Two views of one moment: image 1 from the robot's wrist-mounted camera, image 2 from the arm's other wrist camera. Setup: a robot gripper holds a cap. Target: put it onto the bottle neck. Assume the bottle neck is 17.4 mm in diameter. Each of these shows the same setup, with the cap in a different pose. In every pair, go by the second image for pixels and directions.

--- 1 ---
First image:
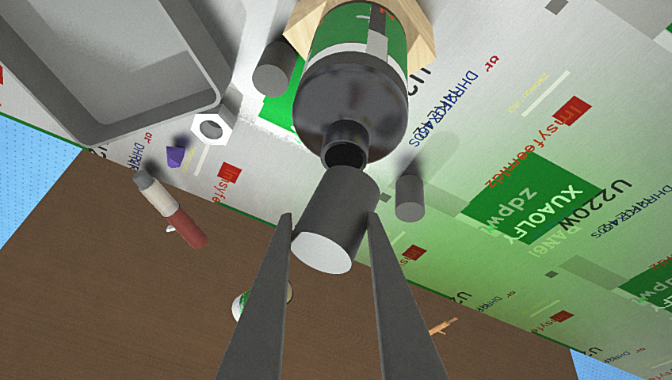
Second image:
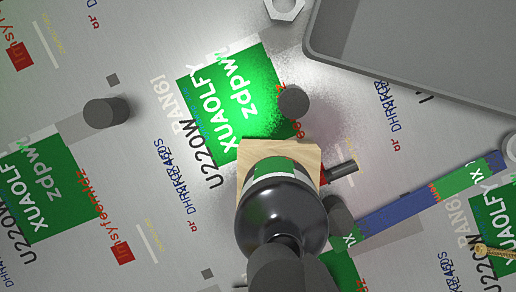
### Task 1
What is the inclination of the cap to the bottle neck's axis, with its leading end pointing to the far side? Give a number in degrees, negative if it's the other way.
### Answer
15
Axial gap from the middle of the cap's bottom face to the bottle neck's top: 11.6 mm

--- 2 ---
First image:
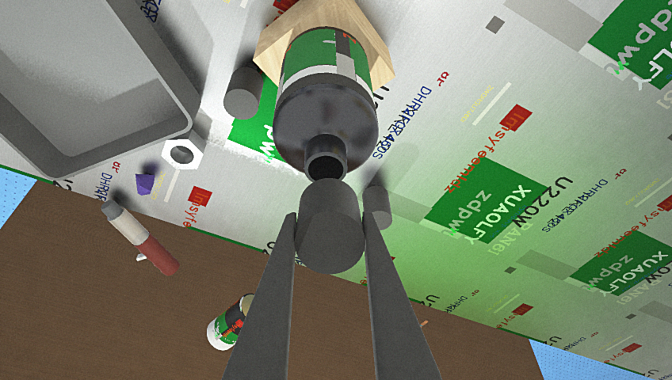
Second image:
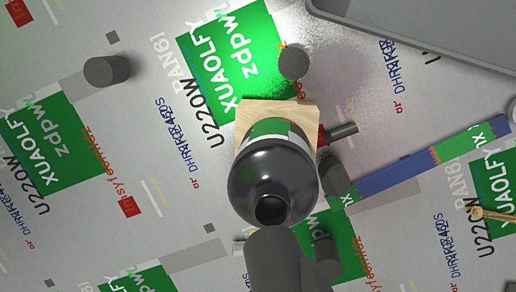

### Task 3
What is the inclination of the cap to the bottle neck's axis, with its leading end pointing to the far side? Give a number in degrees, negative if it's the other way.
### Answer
-12
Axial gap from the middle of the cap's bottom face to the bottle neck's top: 22.7 mm
